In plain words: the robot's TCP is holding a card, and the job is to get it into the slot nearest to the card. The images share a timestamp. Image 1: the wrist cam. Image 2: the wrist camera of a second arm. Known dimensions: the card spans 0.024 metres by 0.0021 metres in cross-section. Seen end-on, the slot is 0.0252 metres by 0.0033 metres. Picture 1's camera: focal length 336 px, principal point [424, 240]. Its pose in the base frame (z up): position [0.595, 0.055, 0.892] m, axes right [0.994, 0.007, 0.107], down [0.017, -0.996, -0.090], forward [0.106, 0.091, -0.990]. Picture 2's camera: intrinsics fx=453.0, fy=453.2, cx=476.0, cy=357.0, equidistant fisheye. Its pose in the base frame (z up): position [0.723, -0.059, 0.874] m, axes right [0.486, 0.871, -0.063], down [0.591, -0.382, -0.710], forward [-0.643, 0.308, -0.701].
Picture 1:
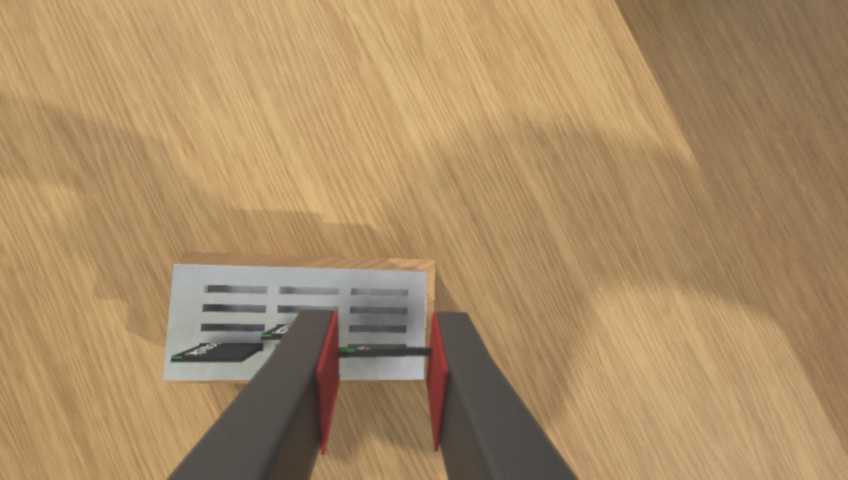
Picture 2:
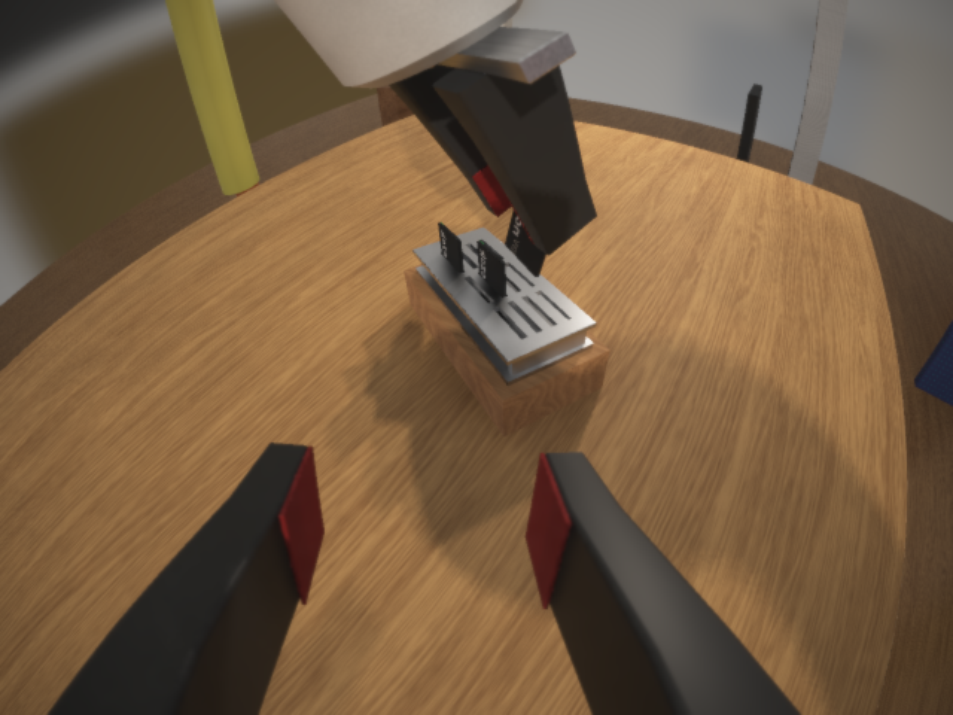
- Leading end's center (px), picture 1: [375, 349]
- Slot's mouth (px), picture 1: [377, 329]
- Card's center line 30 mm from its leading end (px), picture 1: [386, 352]
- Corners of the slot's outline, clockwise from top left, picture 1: [348, 325], [407, 325], [406, 333], [348, 332]
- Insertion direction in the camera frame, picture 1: [-0.11, 0.09, 0.99]
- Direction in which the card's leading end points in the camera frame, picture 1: [-0.24, 0.28, 0.93]
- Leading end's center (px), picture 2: [521, 260]
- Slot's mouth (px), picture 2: [524, 316]
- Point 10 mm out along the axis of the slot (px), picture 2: [524, 298]
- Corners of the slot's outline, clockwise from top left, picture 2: [507, 302], [513, 300], [543, 330], [536, 333]
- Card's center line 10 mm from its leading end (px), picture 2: [526, 239]
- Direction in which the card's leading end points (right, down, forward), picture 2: [-0.18, 0.69, 0.70]
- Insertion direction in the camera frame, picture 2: [0.06, 0.71, 0.70]
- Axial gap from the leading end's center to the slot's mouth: 30.6 mm
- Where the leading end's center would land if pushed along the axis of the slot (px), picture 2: [521, 317]
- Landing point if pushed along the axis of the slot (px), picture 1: [377, 333]

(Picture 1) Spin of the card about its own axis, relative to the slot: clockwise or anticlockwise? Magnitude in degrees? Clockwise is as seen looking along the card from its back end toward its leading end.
0 degrees

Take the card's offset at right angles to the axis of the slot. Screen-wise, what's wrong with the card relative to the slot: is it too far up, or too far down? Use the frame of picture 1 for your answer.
It's too far down on the screen.

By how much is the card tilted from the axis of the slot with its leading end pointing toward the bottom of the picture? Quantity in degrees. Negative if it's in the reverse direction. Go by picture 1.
11

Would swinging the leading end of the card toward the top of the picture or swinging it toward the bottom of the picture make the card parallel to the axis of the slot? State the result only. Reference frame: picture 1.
Up
